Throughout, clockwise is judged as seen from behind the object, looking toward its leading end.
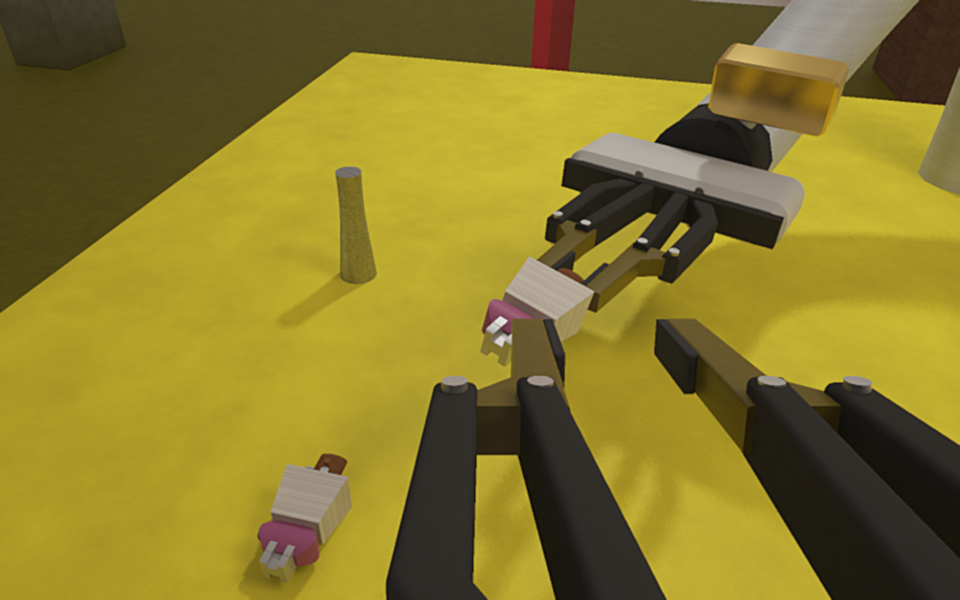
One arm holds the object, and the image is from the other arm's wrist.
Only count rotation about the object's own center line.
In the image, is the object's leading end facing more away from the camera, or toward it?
Toward
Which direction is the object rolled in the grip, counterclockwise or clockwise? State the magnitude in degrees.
Counterclockwise, 10.3°
